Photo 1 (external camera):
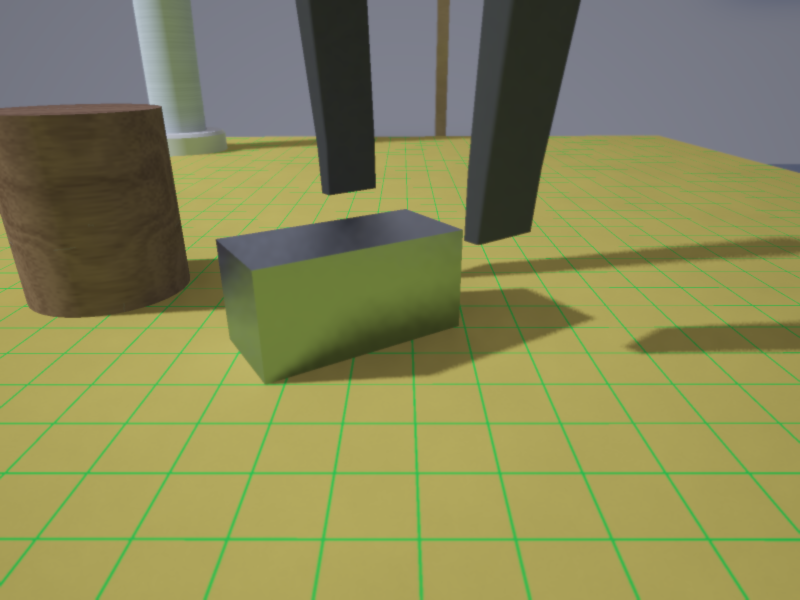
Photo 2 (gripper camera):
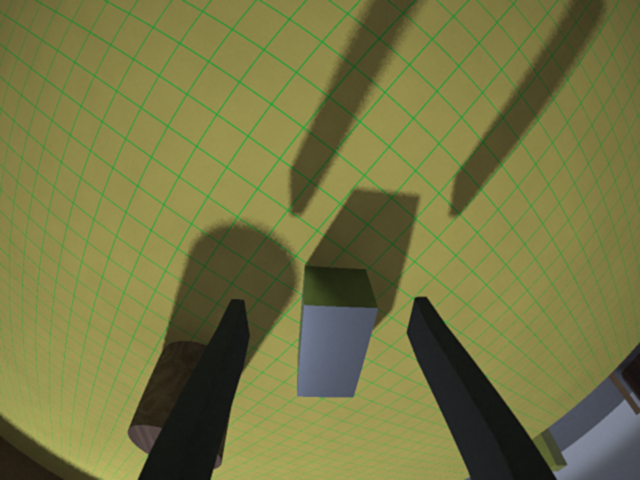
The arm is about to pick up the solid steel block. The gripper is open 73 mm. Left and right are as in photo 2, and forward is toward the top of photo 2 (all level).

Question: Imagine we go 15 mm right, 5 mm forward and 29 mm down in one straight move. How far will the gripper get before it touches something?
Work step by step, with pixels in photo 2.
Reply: Path of the gripper's tip: (330, 319) to (356, 273)
Height above the table: 37 mm to 7 mm
Nothing is in the way.
Answer: All the way
